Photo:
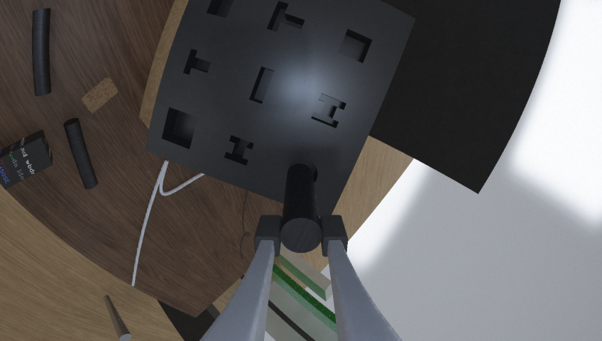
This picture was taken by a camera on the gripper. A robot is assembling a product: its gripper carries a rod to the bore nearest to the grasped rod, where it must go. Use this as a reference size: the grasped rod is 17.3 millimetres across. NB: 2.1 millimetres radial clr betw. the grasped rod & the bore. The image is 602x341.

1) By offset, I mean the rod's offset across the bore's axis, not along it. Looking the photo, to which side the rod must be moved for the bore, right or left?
Right
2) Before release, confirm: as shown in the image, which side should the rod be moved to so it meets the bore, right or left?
Right
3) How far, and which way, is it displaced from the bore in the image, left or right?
1.8 mm left
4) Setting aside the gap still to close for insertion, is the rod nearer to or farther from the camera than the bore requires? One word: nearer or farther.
nearer
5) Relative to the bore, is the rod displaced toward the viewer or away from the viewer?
Toward the viewer
